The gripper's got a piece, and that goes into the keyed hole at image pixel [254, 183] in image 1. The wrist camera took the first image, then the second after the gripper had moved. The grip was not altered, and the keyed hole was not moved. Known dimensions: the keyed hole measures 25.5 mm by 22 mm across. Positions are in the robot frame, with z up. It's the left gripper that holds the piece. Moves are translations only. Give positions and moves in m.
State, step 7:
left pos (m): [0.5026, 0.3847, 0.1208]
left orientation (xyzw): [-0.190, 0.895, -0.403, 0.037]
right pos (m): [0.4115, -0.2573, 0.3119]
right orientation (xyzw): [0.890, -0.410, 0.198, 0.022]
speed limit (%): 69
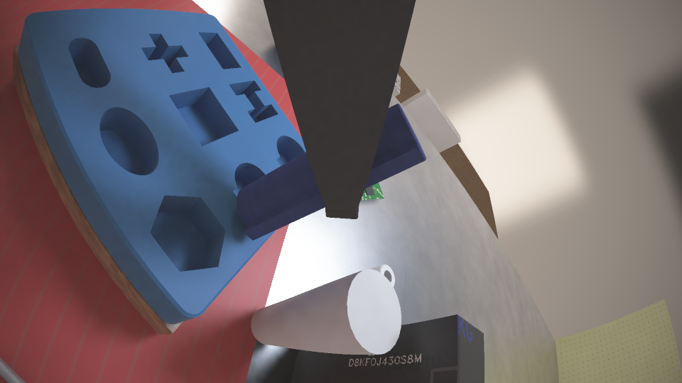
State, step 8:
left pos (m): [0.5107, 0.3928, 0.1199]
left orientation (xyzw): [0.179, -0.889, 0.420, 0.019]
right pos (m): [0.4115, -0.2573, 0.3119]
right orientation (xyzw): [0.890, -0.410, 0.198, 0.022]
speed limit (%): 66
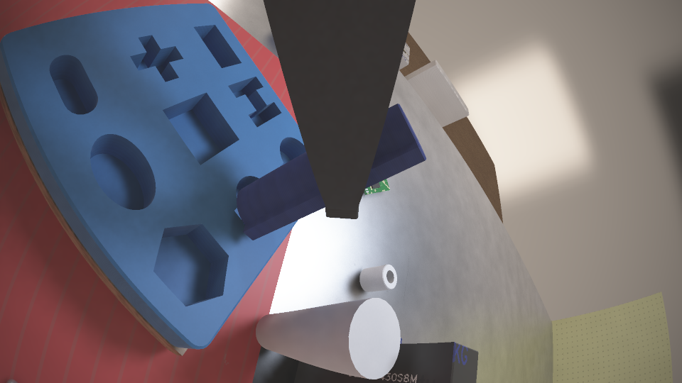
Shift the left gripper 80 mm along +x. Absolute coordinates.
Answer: [0.5907, 0.3928, 0.1199]
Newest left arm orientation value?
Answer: [0.179, -0.889, 0.420, 0.019]
